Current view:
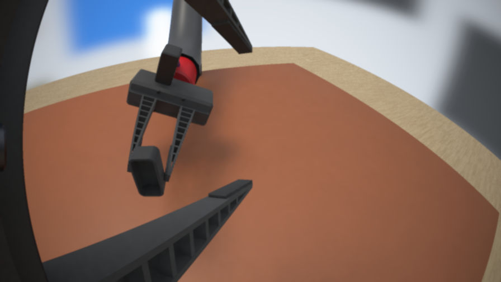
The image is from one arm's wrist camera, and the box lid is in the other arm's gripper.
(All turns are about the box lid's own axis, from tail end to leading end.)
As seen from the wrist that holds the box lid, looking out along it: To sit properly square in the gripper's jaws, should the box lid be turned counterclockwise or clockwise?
Counterclockwise
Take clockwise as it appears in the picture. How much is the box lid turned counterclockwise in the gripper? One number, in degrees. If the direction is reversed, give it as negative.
21
